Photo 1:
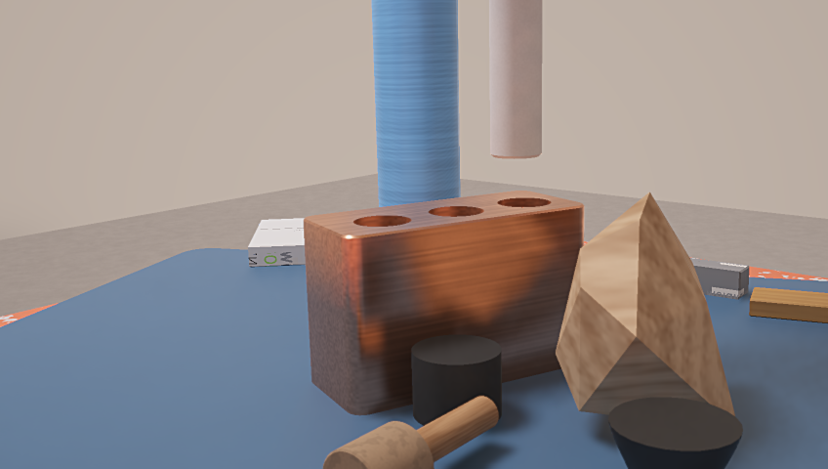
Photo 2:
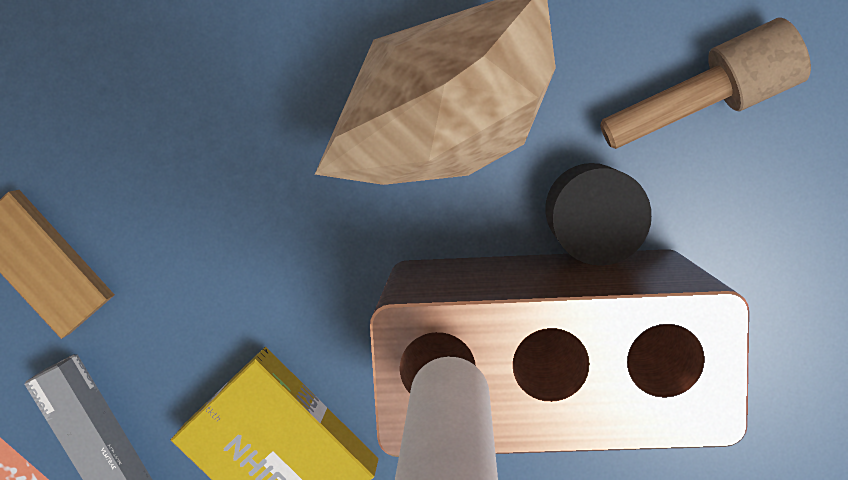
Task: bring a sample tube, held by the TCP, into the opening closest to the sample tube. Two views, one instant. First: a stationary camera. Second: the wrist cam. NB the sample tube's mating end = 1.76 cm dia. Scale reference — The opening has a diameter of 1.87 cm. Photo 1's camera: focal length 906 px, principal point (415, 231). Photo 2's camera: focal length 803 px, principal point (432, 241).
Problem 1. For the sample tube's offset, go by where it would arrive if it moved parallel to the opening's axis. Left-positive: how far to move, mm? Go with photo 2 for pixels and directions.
3 mm
